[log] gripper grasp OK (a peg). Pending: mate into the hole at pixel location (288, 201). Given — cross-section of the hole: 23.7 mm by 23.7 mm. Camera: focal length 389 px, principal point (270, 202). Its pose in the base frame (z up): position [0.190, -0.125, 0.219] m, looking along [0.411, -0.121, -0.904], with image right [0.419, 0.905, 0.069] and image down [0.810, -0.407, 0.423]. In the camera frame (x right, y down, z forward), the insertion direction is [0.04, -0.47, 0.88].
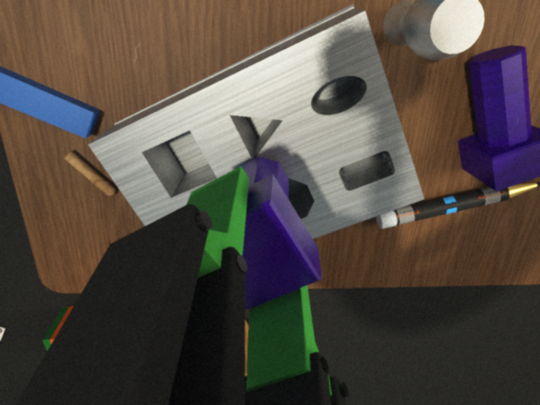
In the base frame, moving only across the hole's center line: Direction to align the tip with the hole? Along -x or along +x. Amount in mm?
16.4 mm +x
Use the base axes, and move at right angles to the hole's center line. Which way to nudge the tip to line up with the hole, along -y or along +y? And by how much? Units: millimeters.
6.7 mm +y
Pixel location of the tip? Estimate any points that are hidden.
(262, 180)
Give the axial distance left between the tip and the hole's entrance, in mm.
1.2
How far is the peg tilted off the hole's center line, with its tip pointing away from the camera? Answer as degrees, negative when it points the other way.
0.0
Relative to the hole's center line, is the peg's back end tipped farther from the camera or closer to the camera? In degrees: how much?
0.0°
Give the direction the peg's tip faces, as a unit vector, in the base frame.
[0.00, 0.12, -0.99]
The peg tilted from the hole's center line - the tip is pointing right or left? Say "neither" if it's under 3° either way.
neither
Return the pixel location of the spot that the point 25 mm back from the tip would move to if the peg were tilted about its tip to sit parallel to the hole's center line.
(259, 204)
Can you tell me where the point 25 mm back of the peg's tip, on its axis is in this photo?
(259, 204)
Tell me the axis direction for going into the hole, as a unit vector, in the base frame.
[0.00, 0.12, -0.99]
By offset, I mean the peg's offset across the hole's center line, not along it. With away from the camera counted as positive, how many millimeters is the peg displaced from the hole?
-11.4 mm
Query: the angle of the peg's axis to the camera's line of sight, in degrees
24.9
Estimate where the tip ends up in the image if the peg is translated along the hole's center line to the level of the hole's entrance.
(262, 179)
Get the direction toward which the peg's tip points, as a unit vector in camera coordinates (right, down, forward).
[0.04, -0.47, 0.88]
